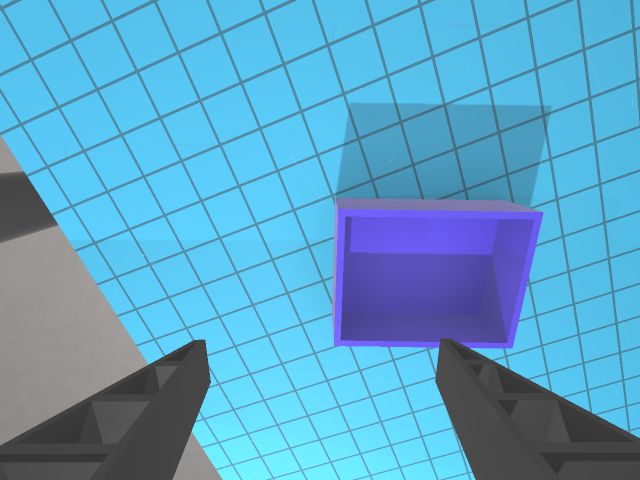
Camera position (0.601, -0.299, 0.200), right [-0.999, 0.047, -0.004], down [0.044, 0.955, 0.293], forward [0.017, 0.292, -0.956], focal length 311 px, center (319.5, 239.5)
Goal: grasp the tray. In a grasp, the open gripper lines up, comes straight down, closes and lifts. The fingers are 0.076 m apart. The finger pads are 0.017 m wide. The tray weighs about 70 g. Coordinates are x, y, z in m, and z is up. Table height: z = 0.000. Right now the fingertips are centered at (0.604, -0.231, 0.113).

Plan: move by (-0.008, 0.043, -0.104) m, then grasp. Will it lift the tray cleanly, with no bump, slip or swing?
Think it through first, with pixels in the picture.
Open fingertips: (281, 313) and (391, 312)
Their height above the table: 0.009 m
Way in: a finger hits the tray at (400, 346).
Answer: No.
